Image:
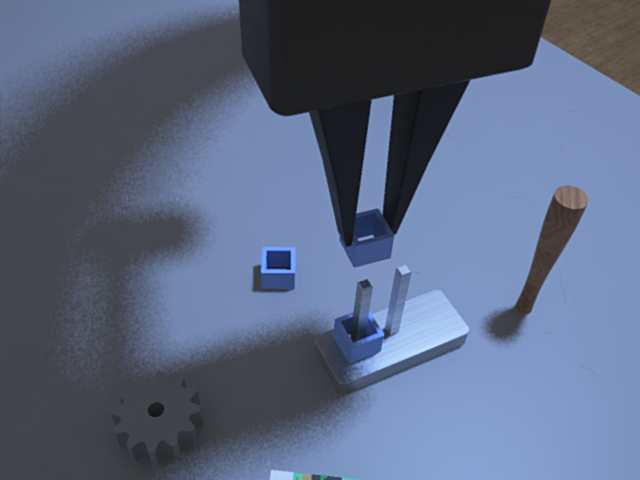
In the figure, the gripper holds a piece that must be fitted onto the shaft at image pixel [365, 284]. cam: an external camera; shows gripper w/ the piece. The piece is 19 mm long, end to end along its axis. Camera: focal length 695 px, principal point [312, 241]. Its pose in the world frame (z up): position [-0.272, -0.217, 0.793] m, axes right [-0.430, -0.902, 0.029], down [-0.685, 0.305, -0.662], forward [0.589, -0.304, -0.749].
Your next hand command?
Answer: Turn the piece 6° anticlockwise, as seen from its upper end. Shift the piece 18 mm nearer to the camera. Then slide it straight on.
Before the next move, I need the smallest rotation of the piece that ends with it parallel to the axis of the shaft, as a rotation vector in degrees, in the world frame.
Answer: [0, -1, 0]
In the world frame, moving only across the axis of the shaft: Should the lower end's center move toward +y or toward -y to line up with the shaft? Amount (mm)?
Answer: +y, 8 mm
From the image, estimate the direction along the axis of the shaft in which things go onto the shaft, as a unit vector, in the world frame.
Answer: [0.00, 0.00, -1.00]
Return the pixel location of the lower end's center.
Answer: [364, 248]
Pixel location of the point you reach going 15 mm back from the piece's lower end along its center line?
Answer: [366, 231]
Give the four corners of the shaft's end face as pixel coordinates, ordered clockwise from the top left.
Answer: [358, 282], [367, 279], [371, 285], [363, 289]
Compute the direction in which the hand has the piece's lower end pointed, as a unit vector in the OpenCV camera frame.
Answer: [-0.02, 0.68, 0.74]
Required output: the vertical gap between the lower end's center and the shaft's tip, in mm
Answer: 11 mm
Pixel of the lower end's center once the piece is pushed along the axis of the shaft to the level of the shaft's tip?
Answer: [363, 260]
